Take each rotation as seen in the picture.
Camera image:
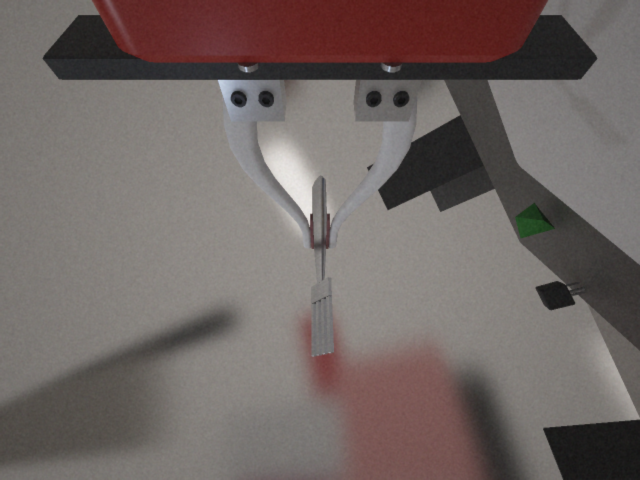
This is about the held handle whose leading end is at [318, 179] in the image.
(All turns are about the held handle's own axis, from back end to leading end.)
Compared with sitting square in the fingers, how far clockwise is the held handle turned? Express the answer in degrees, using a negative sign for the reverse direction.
31.0
